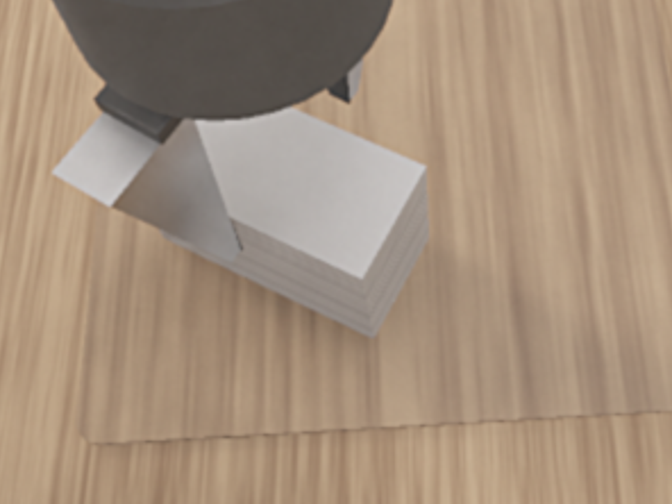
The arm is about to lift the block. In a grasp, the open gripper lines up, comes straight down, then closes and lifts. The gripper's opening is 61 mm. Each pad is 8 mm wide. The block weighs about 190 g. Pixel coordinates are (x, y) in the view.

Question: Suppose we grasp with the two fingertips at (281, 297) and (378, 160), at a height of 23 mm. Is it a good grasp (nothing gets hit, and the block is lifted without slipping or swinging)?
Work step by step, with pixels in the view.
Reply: Way in: clear.
The fingers overlap it by 33 mm from their tips.
Width at the pads: 43 mm
Once gripped, the pads press on it about 5° from head-on.
Weight: about 190 g
Center of mass: (285, 204), 17 mm horizontally from the middle of where it's gripped
The pads can hold that.
Answer: Yes.
